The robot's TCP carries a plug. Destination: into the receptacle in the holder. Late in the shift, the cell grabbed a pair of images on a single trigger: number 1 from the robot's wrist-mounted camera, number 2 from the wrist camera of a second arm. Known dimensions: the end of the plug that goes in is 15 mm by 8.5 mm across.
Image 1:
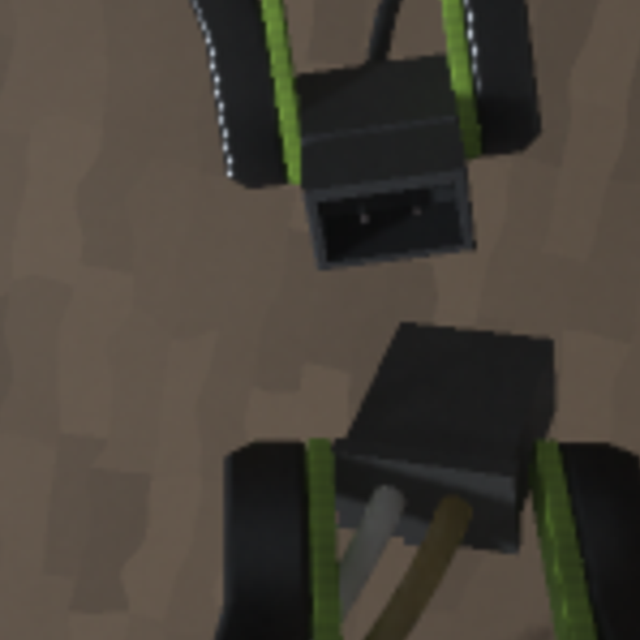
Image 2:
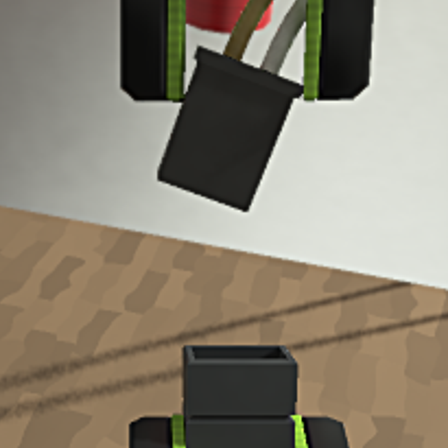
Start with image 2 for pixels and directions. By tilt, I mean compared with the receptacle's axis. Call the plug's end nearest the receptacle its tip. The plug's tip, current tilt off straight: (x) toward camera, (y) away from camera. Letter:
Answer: y
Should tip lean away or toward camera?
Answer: toward
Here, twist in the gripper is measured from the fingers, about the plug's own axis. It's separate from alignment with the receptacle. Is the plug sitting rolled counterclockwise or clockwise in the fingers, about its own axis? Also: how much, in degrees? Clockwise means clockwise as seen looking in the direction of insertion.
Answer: 8.3 degrees counterclockwise
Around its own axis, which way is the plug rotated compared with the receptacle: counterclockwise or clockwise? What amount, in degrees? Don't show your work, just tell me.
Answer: 1.6 degrees clockwise
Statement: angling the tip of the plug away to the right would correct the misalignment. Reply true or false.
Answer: true
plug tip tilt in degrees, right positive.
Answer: -20.2
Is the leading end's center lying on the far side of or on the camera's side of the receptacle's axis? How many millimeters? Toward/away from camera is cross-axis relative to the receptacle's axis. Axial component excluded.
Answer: 4.2 mm to the camera's side
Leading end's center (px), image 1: (479, 363)
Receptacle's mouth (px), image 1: (390, 223)
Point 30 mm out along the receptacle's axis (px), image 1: (412, 418)
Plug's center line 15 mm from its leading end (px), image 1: (438, 464)
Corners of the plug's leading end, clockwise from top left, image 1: (401, 319), (554, 336), (557, 407), (407, 388)
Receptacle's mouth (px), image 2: (238, 353)
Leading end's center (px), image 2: (201, 191)
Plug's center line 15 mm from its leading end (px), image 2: (236, 99)
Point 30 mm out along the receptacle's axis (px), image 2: (243, 172)
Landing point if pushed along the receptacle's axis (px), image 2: (198, 358)
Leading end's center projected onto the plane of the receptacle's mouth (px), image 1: (451, 190)
